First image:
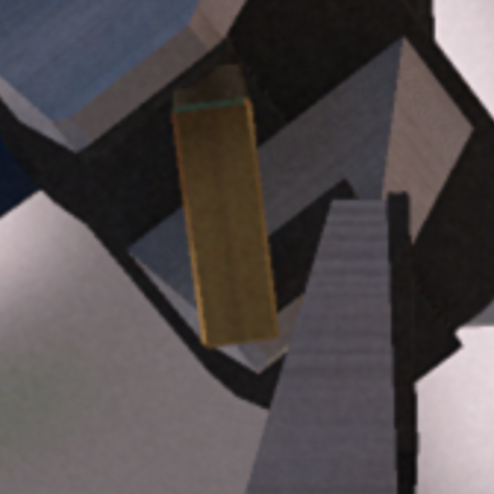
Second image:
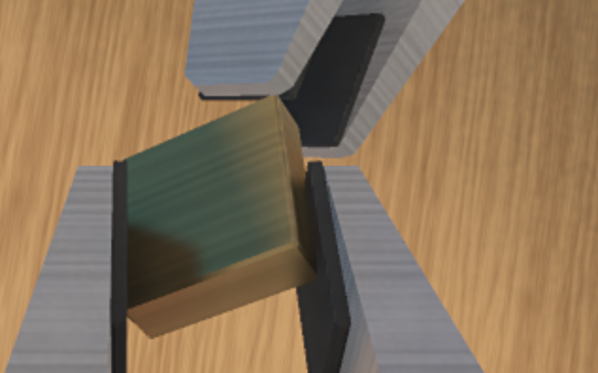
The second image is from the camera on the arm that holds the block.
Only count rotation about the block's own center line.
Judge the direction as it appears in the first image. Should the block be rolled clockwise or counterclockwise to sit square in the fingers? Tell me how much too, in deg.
Counterclockwise, 31°
